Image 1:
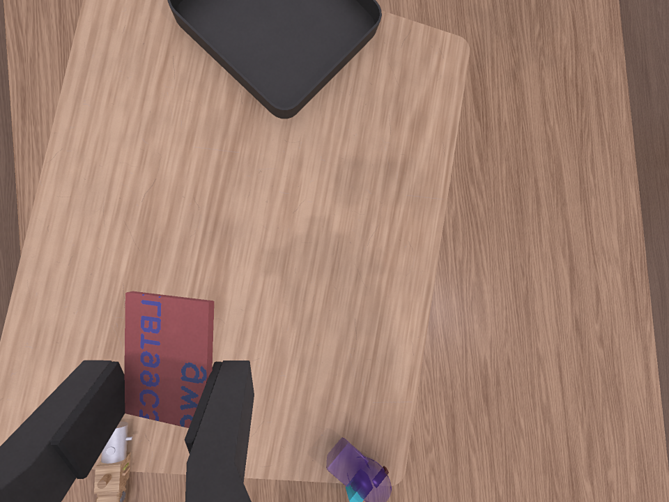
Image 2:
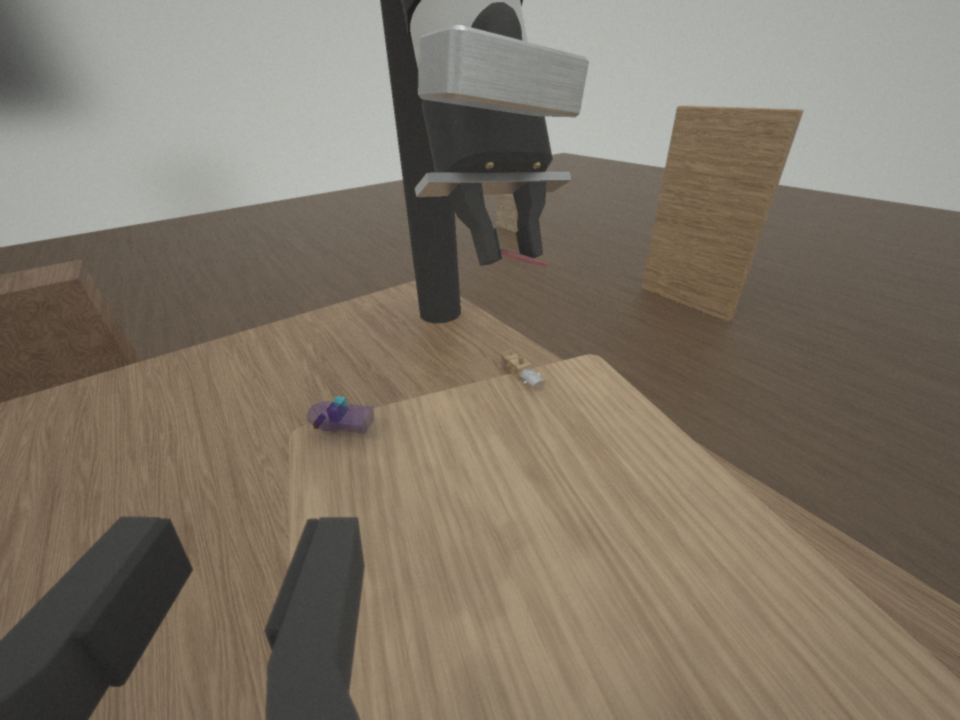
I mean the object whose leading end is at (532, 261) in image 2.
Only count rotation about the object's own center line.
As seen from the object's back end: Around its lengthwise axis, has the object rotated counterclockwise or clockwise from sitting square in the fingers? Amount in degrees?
Counterclockwise, 16°
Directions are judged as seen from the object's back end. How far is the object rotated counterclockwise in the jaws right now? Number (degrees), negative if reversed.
16
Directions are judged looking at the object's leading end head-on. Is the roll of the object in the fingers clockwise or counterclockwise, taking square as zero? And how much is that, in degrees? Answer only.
Clockwise, 16°
